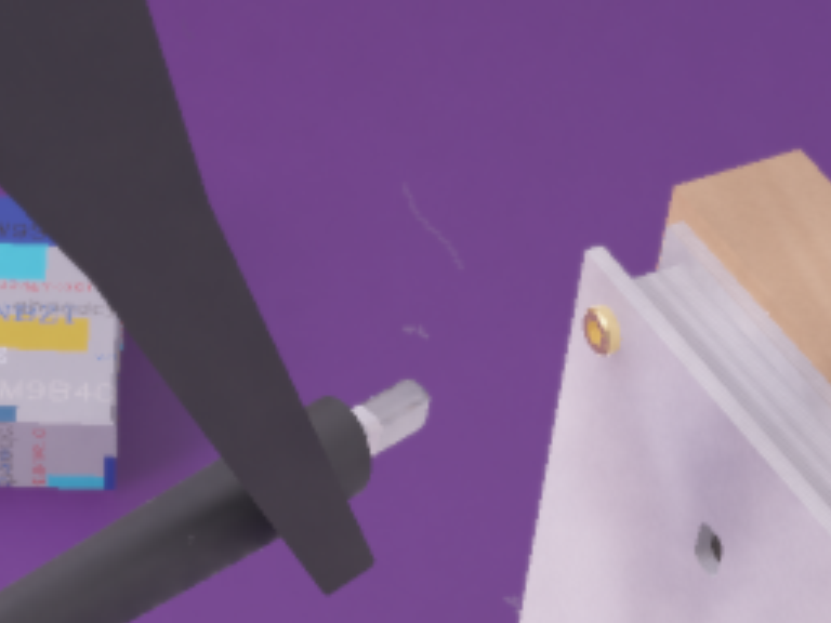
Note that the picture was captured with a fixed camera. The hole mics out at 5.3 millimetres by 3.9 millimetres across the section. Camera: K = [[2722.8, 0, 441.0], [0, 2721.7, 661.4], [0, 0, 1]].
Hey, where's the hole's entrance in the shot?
(708, 550)
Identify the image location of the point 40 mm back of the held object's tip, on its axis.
(61, 607)
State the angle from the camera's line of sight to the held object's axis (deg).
56 degrees
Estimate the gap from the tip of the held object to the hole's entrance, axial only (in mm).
26.9 mm
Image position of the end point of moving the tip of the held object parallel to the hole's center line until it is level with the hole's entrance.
(669, 321)
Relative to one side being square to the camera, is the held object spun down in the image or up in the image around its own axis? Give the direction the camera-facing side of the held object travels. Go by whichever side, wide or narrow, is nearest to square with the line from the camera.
up
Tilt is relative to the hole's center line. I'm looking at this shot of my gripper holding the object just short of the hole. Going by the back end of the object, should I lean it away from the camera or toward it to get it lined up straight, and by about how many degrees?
Away from the camera, 10°
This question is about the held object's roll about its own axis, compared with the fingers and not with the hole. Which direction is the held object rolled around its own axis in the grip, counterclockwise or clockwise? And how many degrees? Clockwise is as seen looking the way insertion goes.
Unclear from this view: somewhere between 25 degrees clockwise and 5 degrees counterclockwise. I'd look again from closer, or from another side.
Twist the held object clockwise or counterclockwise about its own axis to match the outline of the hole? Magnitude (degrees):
Can't tell exactly from this view: somewhere between 16 degrees clockwise and 14 degrees counterclockwise. I'd look again from closer, or from another side.
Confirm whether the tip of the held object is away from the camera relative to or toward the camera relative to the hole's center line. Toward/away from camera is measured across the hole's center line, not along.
toward
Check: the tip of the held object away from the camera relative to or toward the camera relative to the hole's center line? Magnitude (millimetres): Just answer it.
toward, 6.7 mm
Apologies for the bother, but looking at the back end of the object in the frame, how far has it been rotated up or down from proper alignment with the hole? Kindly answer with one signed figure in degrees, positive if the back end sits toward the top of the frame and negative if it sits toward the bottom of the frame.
-11°
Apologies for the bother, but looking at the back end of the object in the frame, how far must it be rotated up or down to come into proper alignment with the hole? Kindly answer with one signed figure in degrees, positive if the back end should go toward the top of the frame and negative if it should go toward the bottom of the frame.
+11°
